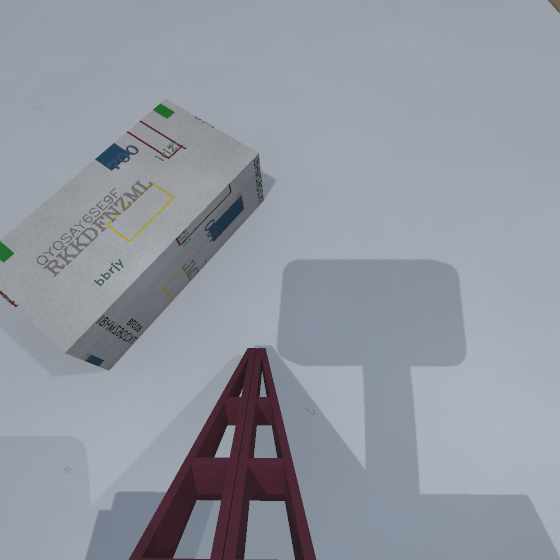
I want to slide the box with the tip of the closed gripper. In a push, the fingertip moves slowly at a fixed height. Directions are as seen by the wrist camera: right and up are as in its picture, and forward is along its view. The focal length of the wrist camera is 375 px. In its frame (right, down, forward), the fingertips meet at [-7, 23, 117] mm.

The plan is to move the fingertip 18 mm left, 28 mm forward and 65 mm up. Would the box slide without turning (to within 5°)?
No

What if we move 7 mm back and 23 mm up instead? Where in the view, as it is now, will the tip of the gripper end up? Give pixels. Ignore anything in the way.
[255, 280]

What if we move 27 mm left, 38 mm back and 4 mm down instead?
[116, 411]

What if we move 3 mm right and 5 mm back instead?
[266, 358]
